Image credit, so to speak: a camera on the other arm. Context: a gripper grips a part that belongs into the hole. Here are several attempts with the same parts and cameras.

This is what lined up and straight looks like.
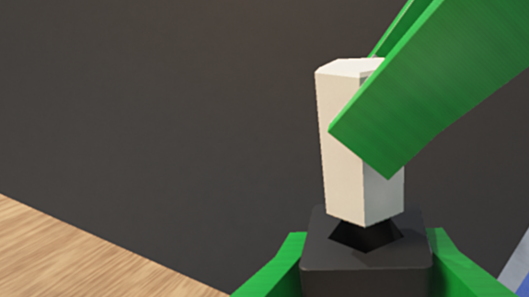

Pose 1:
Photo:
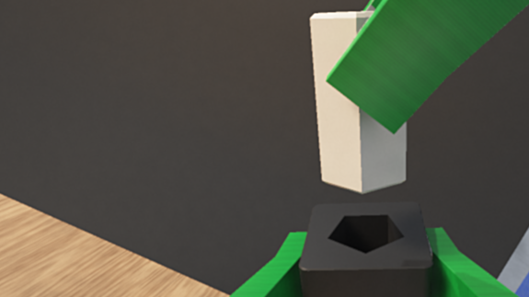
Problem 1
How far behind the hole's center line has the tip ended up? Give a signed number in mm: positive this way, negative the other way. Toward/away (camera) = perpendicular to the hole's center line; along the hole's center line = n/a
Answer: -5.0
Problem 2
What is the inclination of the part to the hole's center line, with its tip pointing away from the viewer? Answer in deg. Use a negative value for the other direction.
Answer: -3
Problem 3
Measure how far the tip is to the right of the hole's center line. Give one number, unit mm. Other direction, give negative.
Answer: 0.1
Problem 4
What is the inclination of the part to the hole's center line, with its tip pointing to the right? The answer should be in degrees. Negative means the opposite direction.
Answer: 0
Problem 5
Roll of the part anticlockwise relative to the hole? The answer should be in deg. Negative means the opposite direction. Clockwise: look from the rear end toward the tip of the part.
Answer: -3
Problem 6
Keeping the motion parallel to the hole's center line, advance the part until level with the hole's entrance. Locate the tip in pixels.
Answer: (366, 239)

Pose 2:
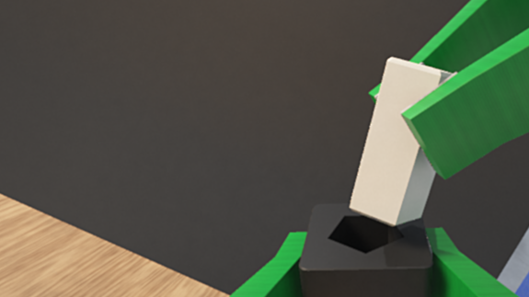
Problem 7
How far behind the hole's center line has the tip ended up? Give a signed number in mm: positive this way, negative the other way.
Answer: -1.6
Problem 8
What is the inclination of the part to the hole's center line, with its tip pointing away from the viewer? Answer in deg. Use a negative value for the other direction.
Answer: -8
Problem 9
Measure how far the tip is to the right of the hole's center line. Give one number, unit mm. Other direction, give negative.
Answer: 5.1
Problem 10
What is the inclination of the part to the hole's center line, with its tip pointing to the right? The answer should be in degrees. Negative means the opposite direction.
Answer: -16
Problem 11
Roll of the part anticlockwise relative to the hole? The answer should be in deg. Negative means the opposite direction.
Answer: 15
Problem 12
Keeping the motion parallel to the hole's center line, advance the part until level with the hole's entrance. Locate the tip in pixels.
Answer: (382, 233)

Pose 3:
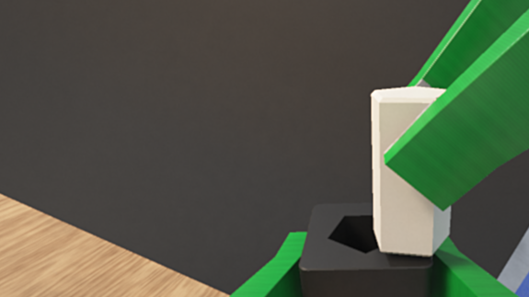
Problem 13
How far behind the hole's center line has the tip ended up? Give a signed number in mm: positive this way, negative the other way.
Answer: -7.3
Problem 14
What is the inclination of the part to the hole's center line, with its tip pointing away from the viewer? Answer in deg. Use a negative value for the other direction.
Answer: -5
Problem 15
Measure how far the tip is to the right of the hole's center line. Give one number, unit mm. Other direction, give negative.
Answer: 13.4
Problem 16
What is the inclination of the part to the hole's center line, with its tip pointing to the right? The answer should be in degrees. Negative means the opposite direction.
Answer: 0
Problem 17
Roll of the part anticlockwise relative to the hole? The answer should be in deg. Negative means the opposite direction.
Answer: 25
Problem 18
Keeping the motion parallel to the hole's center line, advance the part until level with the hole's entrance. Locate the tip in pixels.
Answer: (409, 243)

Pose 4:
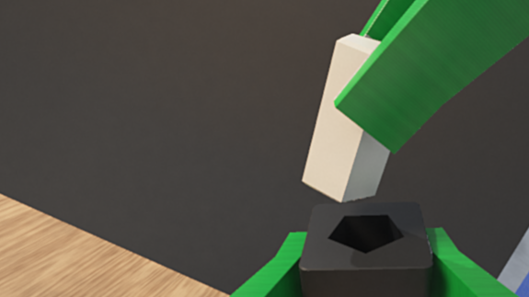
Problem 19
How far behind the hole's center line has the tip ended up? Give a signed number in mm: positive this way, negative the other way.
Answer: 6.1
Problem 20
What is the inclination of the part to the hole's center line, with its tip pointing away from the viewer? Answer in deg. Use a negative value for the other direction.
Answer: 2
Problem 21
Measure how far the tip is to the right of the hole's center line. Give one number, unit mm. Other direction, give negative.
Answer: -8.1
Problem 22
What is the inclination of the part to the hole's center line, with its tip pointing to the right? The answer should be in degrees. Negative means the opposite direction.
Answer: -18
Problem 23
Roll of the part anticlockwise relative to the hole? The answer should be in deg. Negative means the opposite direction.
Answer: 8
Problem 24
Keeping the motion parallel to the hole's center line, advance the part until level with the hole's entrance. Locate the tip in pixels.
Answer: (340, 222)

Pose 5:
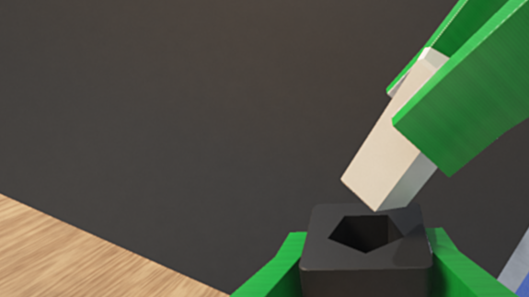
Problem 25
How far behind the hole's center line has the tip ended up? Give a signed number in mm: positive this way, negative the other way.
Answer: 5.3
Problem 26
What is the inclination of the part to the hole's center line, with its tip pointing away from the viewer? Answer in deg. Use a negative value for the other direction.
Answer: 13
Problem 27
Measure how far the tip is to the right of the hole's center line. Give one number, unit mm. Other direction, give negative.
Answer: 2.4
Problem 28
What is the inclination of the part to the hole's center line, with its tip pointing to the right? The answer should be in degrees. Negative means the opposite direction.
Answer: -31
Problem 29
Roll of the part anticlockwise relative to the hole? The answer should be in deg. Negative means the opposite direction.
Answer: 4
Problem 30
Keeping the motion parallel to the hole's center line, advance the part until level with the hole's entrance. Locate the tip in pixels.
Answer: (373, 222)

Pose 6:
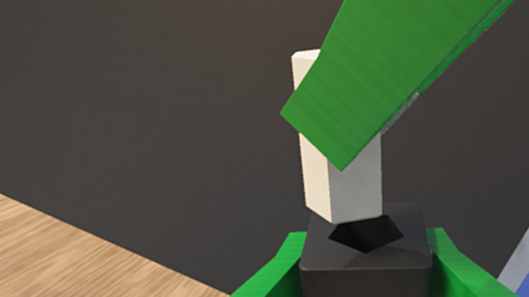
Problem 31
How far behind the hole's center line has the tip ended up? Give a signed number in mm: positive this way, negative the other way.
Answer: -6.1
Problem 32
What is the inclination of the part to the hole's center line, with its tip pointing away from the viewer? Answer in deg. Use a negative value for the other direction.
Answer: -4
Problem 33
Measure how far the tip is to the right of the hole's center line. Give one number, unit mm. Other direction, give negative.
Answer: -5.1
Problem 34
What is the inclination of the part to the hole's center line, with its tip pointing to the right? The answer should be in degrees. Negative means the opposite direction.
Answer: 0
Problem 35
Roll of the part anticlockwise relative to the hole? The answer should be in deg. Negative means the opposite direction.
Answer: -18
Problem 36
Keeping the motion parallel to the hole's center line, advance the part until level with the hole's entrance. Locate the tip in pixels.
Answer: (350, 242)

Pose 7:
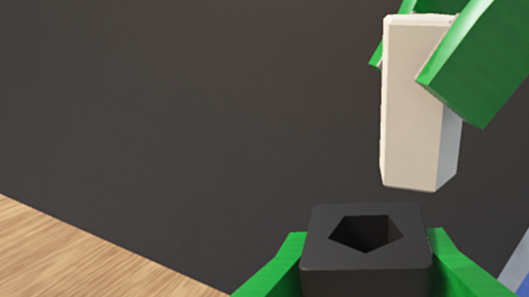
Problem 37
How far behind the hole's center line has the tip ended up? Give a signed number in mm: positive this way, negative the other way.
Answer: -0.3
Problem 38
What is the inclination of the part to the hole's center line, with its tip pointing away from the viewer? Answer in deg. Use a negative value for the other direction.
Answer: 0
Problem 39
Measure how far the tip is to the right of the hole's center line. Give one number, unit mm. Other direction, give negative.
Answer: 15.0
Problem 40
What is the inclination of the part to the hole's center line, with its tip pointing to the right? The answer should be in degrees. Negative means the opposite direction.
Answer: -2
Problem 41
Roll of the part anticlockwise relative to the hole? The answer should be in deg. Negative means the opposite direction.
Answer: 21
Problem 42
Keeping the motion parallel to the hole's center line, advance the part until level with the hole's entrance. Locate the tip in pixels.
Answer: (413, 231)
